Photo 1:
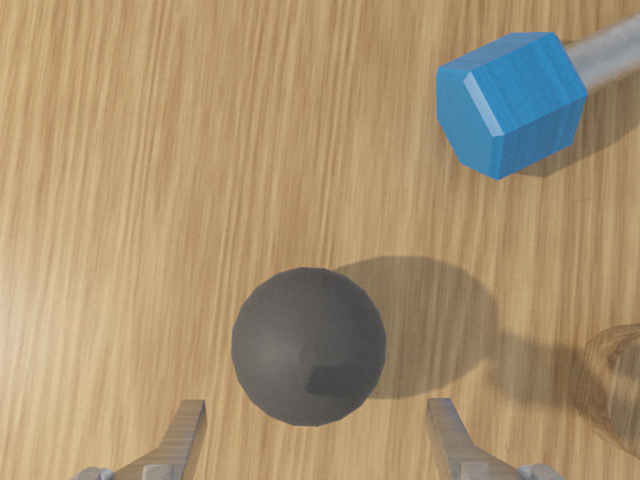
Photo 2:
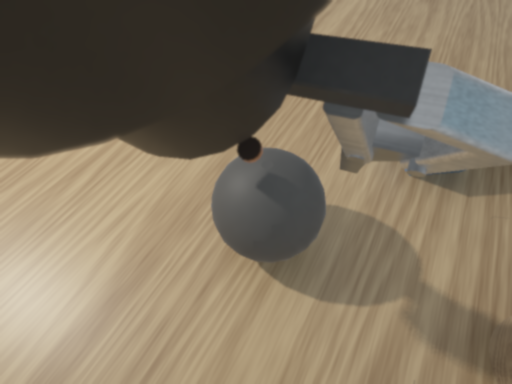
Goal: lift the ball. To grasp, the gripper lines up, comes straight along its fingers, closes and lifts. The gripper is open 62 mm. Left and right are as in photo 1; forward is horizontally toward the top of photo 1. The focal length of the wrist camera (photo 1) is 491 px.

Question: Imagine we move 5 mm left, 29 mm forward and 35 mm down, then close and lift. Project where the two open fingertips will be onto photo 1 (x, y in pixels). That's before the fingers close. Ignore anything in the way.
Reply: (214, 302) and (388, 301)

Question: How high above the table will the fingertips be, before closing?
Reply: 54 mm

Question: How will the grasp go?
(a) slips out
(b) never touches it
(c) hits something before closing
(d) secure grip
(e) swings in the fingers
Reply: a

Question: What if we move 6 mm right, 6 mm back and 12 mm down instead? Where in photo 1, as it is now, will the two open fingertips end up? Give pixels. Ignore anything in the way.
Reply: (234, 424) and (437, 423)
